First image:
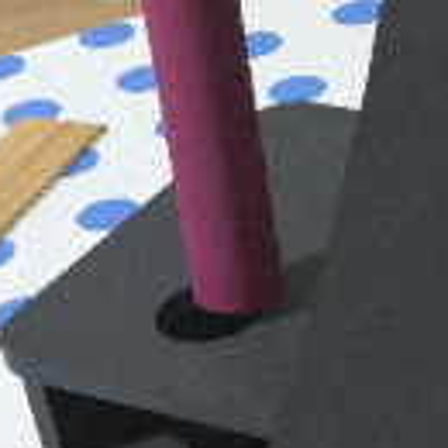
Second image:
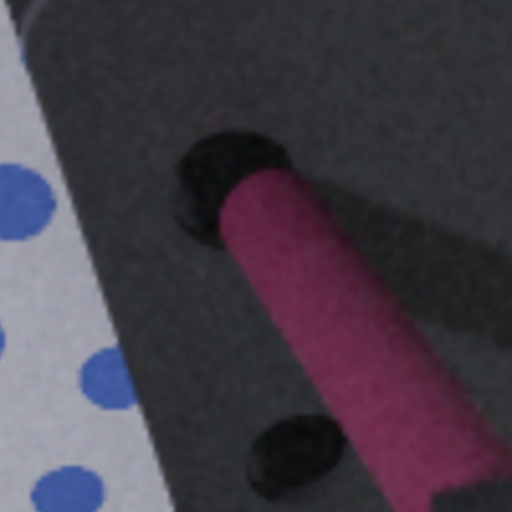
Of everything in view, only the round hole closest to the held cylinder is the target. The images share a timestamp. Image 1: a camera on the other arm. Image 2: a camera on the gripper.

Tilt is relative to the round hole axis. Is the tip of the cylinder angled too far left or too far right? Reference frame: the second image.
Too far left
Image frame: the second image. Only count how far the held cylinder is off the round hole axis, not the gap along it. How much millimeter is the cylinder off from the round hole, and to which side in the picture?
2 mm to the right
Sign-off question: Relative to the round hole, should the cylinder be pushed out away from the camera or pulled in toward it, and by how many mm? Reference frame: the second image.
In toward the camera, 3 mm
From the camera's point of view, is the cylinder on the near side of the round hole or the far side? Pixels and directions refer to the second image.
The far side.
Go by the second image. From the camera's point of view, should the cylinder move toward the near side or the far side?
Toward the near side.
